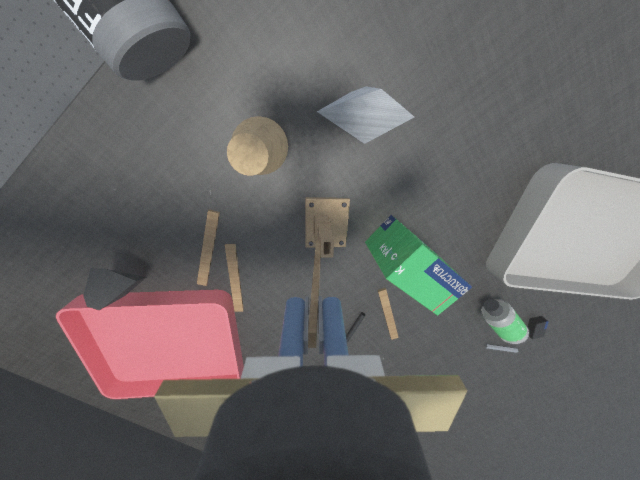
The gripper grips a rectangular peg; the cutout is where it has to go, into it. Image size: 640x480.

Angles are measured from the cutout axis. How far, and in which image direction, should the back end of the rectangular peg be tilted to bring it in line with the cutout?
7.2° to the right

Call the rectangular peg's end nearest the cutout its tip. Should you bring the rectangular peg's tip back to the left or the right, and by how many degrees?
The left, 7.2°

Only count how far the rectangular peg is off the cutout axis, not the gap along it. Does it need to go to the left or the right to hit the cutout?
right

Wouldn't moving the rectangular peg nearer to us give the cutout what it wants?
No

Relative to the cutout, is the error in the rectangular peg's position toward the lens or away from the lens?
Toward the lens
